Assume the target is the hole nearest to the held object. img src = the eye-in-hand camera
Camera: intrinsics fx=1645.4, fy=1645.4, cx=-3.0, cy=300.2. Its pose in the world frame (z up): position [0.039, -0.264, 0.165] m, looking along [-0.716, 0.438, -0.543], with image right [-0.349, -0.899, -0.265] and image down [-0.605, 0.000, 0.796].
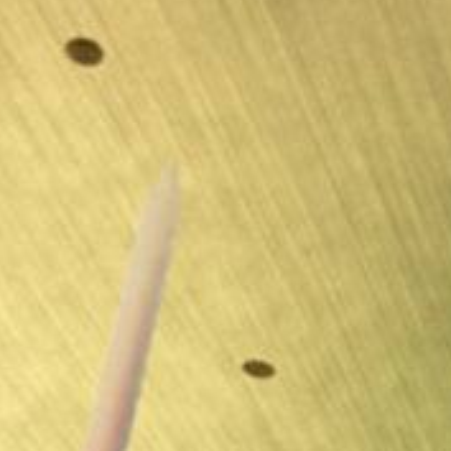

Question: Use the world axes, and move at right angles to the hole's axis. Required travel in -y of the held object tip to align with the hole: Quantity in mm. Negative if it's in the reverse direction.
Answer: -9.0
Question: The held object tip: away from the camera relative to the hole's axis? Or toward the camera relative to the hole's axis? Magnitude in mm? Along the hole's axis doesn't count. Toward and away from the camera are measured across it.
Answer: Toward, 1.4 mm
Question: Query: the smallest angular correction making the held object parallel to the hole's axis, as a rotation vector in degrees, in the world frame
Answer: [-1, 2, 0]
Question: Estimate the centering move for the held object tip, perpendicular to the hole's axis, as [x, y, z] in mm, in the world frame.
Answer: [3.3, 9.0, 0.0]
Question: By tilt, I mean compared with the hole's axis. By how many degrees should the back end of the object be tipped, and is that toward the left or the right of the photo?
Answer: 2°, toward the left.
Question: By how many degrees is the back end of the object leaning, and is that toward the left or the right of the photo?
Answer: 2°, toward the right.
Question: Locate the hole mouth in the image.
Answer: (84, 52)
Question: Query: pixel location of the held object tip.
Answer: (174, 158)
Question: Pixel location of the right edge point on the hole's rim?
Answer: (104, 57)
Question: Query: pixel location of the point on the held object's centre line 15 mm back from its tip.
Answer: (137, 314)
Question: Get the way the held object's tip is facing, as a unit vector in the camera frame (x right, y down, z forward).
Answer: [0.24, -0.82, 0.53]
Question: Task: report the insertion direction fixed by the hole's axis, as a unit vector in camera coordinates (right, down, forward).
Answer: [0.27, -0.80, 0.54]
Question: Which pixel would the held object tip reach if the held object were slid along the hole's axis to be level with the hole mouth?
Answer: (198, 73)
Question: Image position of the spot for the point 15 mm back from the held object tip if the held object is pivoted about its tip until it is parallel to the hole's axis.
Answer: (132, 310)
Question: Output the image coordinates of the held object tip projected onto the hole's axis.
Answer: (57, 135)
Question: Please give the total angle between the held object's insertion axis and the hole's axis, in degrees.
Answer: 2°
